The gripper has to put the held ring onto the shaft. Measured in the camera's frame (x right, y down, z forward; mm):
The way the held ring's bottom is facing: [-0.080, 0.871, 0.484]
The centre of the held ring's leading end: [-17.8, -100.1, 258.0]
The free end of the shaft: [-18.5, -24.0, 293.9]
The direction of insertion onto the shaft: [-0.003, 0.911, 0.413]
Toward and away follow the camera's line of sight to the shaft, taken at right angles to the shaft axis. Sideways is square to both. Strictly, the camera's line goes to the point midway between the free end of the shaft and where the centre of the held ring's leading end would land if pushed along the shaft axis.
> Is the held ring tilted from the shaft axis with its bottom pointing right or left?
Left
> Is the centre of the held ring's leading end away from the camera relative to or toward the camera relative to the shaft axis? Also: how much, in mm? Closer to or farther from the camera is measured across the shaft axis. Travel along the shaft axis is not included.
Toward, 1.3 mm
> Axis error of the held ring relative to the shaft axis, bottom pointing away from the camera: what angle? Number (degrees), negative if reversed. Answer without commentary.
5
